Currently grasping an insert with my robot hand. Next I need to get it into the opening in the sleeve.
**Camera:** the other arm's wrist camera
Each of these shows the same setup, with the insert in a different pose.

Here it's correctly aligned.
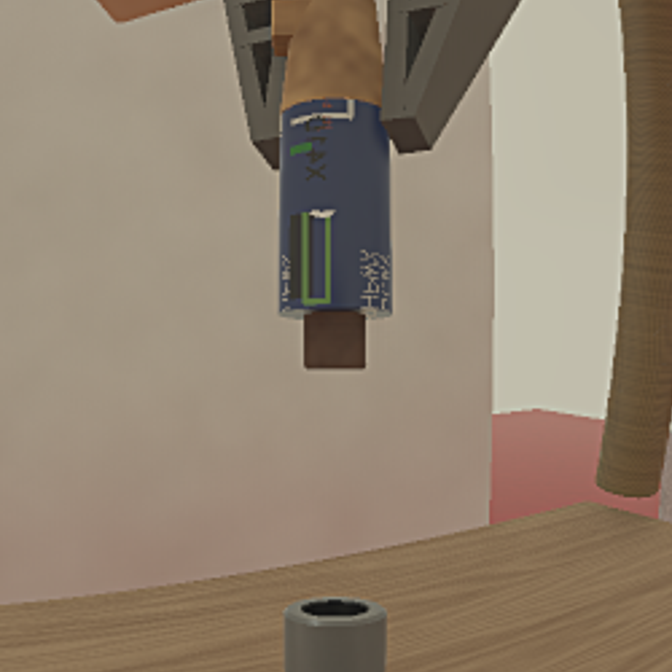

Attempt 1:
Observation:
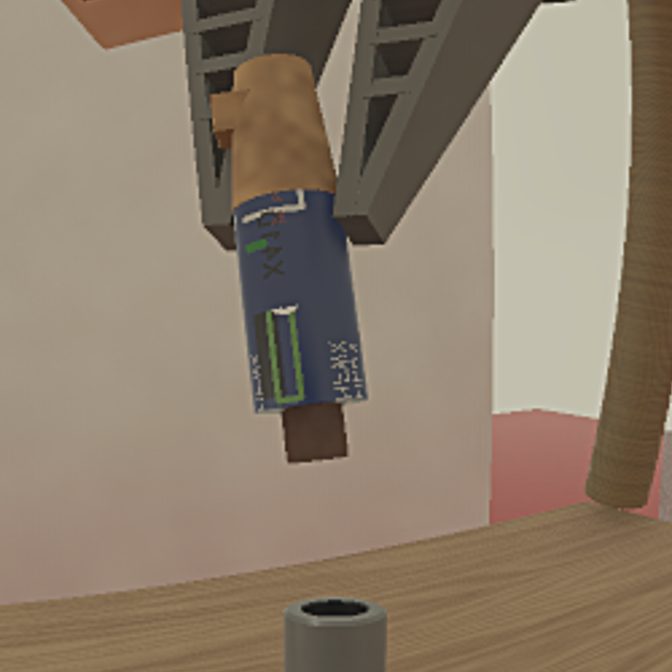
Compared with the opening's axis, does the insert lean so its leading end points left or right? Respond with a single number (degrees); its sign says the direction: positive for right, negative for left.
7.2

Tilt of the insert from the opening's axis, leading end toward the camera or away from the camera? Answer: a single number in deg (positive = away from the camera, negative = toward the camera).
-3.4

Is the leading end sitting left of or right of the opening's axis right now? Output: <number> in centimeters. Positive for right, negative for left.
-0.15
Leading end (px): [318, 460]
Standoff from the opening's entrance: 1.37 cm

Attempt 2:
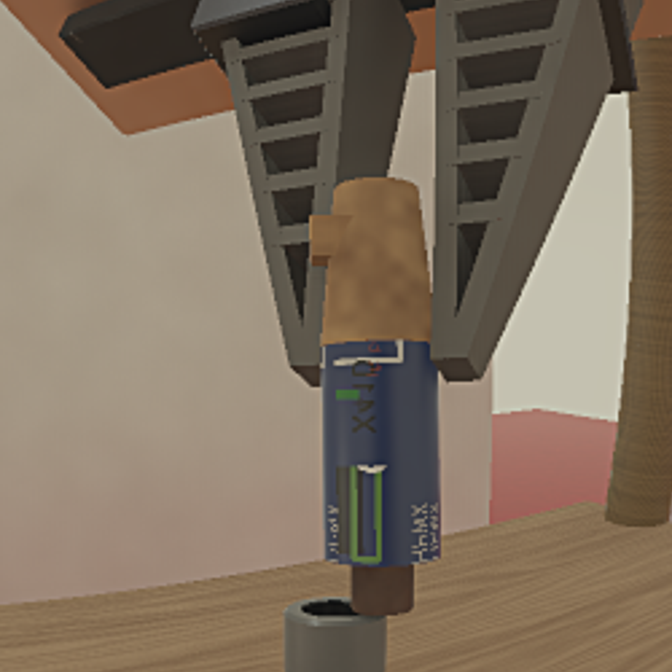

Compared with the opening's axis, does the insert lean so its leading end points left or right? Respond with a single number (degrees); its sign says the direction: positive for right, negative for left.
0.7

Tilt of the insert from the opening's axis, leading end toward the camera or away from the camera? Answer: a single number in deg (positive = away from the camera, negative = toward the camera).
-1.9

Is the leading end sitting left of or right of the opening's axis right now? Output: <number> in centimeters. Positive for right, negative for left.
0.43
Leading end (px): [382, 609]
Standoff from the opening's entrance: 0.02 cm

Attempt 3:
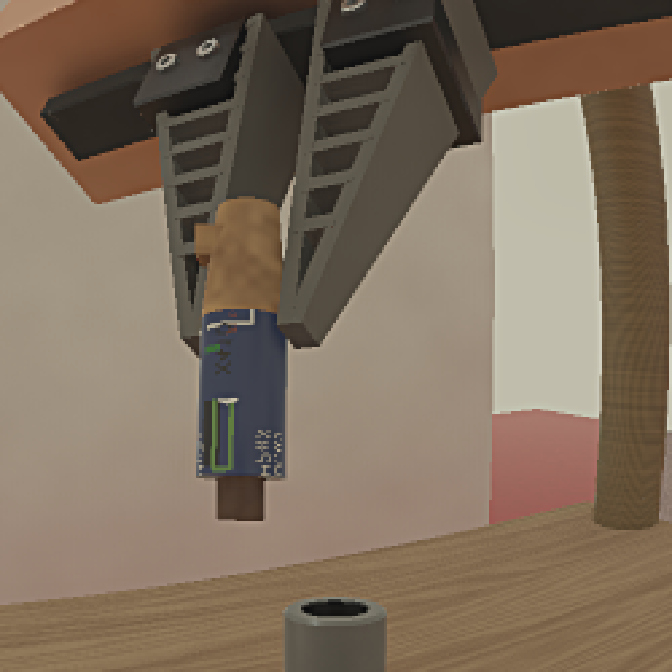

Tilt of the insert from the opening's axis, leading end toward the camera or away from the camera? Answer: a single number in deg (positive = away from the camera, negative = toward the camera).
-10.4

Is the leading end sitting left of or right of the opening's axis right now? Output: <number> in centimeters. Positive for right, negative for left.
-0.95
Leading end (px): [240, 520]
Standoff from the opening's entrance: 0.54 cm

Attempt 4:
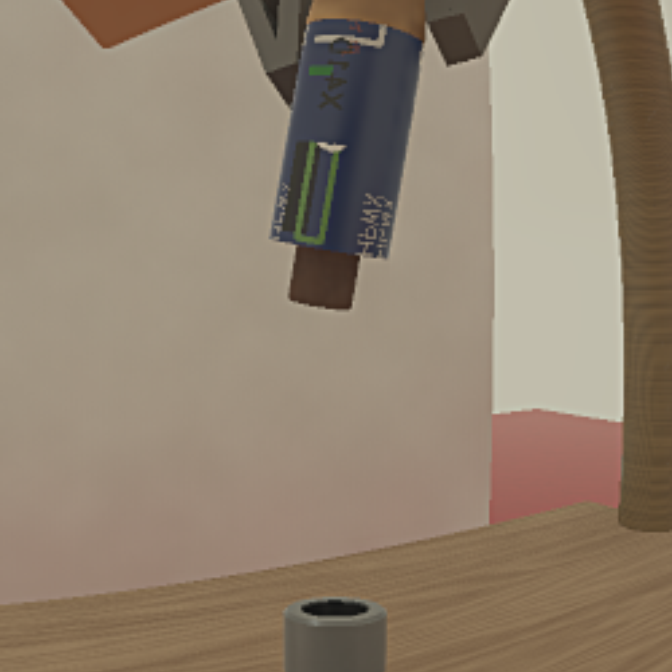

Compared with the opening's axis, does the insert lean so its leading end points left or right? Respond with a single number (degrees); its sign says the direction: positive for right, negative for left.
-9.5

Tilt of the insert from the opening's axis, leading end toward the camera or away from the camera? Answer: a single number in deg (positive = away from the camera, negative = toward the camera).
13.1

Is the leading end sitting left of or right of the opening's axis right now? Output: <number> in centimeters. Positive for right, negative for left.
-0.14
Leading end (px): [319, 304]
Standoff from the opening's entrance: 2.74 cm

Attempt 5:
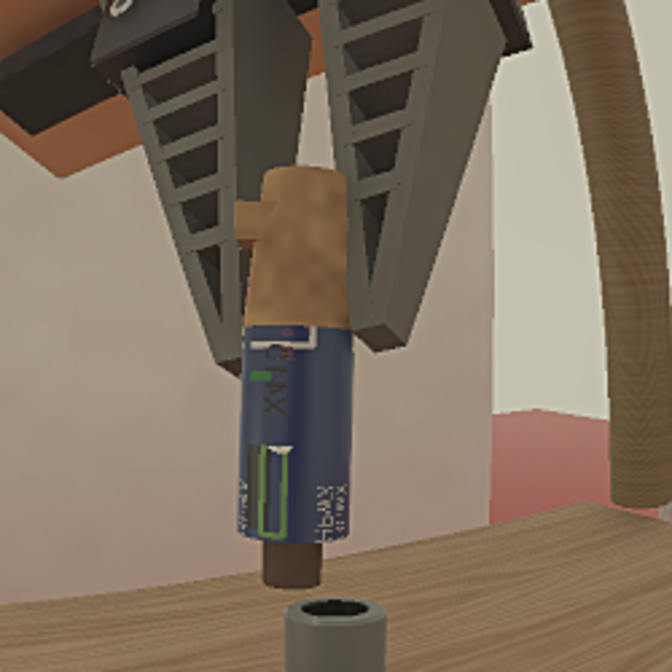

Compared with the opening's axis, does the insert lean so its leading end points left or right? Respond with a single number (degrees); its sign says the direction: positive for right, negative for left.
-1.8

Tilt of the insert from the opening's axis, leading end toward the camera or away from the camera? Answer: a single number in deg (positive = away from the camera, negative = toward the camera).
1.0

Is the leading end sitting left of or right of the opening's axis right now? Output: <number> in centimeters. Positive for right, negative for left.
-0.40
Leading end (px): [291, 582]
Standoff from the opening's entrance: 0.19 cm

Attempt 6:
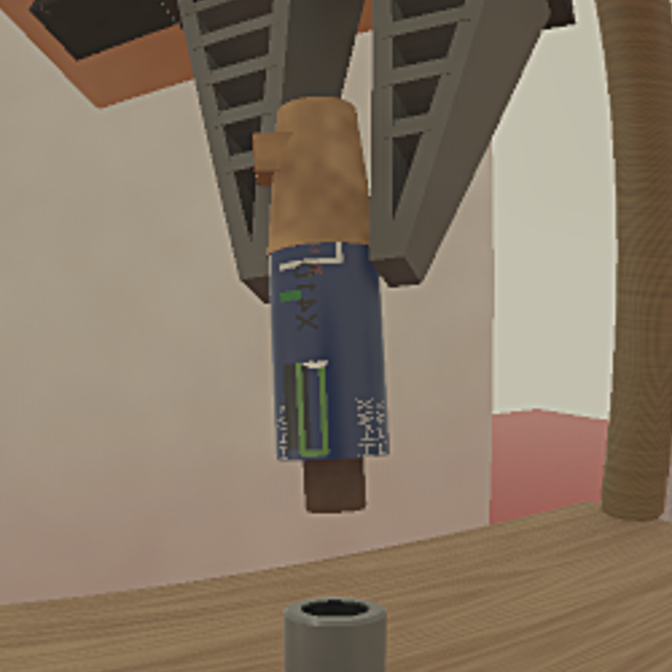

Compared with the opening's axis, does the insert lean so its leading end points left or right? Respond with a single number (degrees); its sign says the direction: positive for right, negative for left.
2.9

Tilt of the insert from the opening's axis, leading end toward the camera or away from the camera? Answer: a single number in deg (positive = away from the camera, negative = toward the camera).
-1.9

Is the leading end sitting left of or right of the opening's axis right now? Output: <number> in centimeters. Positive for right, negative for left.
0.01
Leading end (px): [335, 510]
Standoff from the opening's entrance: 0.91 cm
